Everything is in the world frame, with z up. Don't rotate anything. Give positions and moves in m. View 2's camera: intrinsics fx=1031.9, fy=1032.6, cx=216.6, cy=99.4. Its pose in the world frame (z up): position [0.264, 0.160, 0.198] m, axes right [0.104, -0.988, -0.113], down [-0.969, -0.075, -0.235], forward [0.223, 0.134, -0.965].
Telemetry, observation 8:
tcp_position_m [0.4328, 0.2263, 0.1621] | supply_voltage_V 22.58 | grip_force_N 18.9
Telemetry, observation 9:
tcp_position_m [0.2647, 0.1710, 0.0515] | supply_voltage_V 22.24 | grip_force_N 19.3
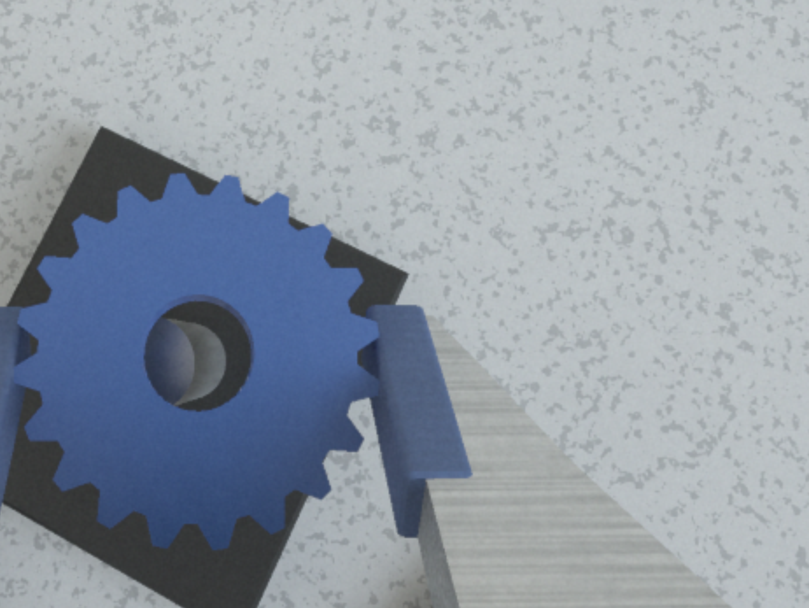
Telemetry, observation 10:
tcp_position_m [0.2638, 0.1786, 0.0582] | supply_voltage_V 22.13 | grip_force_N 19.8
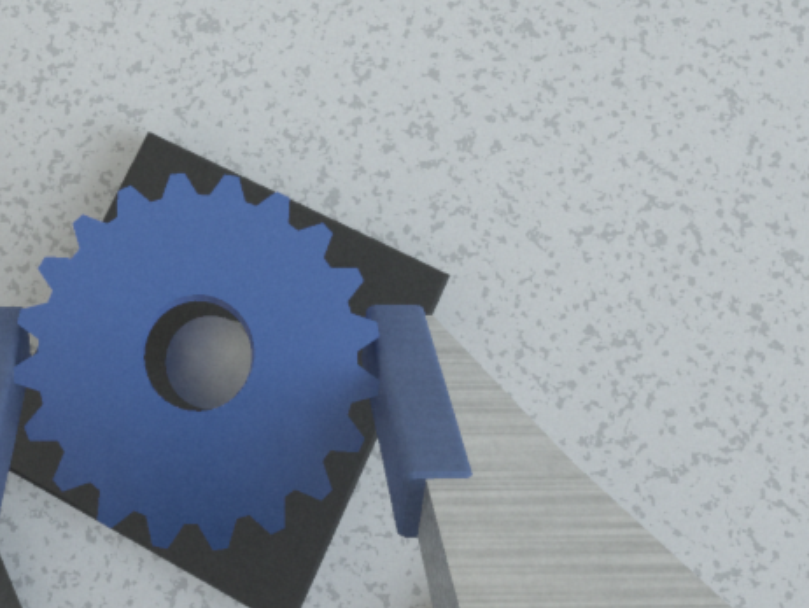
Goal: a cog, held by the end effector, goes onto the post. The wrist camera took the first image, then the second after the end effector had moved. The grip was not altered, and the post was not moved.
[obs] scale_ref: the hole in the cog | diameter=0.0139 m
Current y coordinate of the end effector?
0.1786 m

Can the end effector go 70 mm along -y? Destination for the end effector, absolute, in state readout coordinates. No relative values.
[0.2638, 0.1086, 0.0582]

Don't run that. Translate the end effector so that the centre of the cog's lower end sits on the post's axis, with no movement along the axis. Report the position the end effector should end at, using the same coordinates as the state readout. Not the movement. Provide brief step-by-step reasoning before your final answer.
Now at [0.2638, 0.1786, 0.0582]
Move by [-0.0010, -0.0002, 0.0000]
x: 0.2638 - 0.0010 = 0.2628
y: 0.1786 - 0.0002 = 0.1784
z: 0.0582 + 0.0000 = 0.0582
Answer: [0.2628, 0.1784, 0.0582]
